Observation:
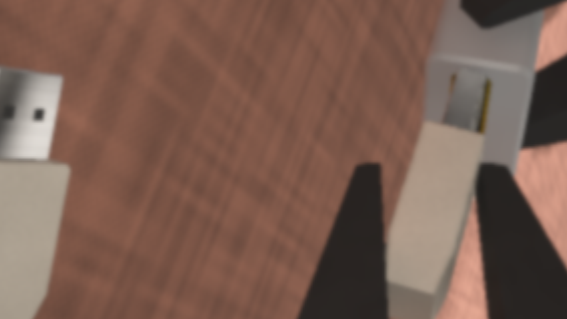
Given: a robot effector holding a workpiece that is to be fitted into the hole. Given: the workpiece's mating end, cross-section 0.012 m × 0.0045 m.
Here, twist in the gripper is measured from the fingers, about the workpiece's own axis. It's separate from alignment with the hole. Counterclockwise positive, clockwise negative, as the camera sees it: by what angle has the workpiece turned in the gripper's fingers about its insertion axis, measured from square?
3°

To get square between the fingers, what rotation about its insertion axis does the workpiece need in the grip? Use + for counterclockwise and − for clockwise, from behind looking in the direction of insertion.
-3°

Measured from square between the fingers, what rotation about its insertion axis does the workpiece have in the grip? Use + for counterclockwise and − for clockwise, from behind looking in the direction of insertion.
3°

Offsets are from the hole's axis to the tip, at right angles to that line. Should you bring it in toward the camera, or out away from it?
Out away from it

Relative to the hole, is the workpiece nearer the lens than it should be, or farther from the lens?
Nearer

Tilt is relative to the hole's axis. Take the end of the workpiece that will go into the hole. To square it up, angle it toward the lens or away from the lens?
Away from the lens

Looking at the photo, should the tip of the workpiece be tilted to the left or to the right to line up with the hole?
To the left.

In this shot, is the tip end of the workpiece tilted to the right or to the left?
It's tilted to the right.

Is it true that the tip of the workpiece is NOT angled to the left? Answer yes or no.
yes
